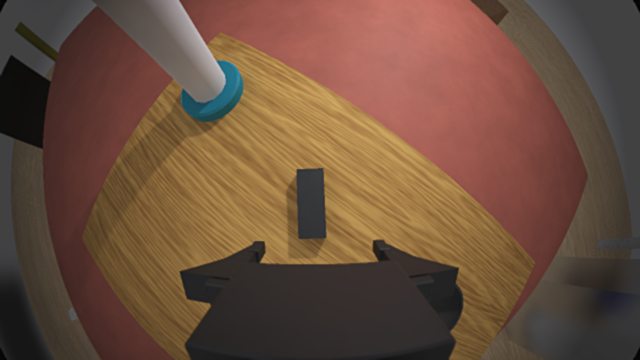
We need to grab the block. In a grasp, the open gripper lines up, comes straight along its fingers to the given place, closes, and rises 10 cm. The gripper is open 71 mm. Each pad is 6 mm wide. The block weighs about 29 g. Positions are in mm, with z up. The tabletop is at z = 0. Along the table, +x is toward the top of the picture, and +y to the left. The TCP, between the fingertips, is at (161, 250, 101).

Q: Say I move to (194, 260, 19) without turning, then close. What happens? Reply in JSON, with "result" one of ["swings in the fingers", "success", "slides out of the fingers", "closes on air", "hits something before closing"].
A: {"result": "closes on air"}

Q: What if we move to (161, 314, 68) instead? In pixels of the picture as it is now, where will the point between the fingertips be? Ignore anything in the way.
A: (242, 240)

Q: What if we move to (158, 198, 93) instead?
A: (392, 247)
